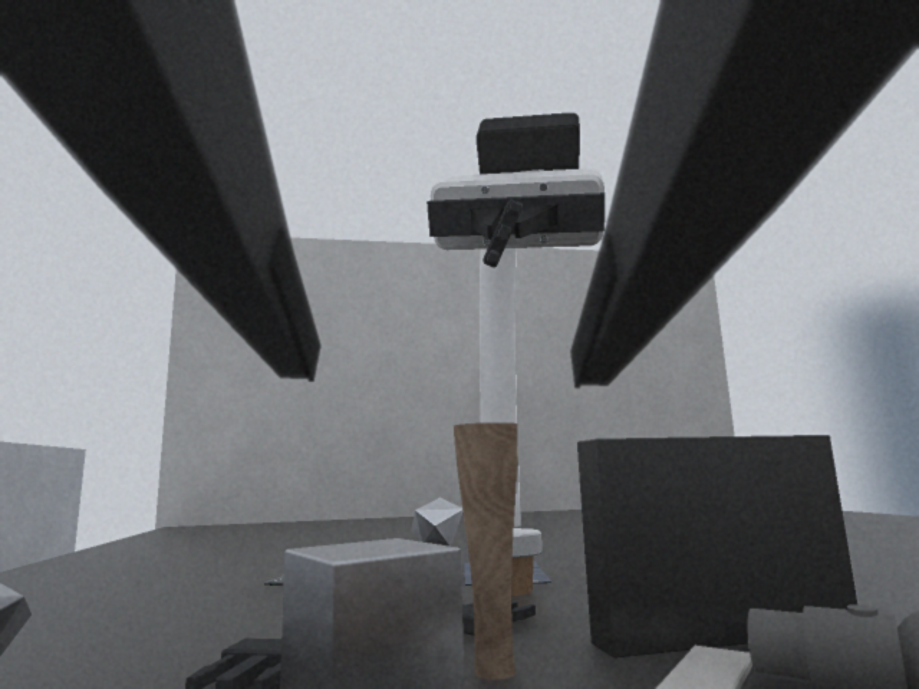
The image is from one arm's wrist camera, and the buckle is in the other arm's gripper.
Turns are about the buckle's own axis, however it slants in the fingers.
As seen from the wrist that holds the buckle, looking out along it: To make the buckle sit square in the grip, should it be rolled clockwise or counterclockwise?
Clockwise
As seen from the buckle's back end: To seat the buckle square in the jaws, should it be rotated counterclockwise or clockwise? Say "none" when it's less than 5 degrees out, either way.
Clockwise
